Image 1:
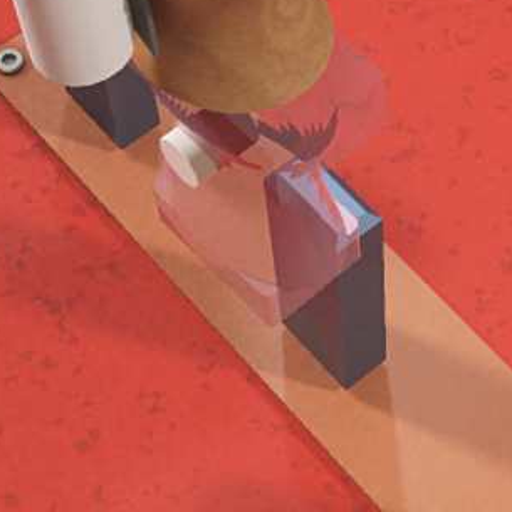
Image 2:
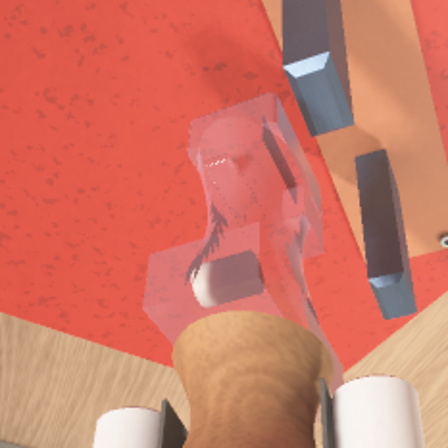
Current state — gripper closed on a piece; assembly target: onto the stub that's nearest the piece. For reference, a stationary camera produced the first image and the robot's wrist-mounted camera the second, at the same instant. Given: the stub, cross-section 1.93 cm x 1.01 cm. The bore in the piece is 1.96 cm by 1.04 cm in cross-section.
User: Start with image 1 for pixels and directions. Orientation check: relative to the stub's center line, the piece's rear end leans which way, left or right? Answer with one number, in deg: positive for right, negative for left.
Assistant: 0
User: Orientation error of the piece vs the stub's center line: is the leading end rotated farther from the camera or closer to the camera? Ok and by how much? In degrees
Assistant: Closer, 1°
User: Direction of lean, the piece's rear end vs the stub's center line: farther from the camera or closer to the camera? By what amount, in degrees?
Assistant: Farther, 1°
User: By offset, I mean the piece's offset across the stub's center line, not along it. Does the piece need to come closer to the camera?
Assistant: No.
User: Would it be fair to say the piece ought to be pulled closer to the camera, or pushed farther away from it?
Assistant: pushed
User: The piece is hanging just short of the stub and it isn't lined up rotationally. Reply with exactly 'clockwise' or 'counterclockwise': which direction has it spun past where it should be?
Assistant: counterclockwise
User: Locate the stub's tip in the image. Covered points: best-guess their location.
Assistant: (322, 192)
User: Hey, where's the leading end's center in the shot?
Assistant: (259, 235)
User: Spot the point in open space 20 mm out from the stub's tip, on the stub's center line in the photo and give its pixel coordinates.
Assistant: (316, 126)
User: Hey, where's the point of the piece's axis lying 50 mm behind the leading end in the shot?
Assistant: (230, 49)
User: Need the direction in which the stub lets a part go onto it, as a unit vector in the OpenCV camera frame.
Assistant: [0.00, 0.56, 0.83]
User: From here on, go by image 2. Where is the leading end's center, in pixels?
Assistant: (258, 157)
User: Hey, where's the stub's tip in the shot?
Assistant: (320, 102)
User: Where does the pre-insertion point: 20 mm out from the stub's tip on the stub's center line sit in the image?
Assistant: (324, 164)
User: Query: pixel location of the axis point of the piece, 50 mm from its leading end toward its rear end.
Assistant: (254, 341)
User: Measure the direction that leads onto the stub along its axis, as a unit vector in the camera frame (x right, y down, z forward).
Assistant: [0.01, -0.80, 0.60]
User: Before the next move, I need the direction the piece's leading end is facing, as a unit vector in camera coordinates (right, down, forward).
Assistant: [0.01, -0.79, 0.61]
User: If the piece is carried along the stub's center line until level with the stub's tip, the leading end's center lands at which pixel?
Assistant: (258, 135)
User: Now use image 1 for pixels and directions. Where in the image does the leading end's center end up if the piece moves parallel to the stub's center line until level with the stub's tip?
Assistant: (262, 258)
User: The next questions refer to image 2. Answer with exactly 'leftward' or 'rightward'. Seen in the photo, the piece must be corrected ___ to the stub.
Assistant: rightward
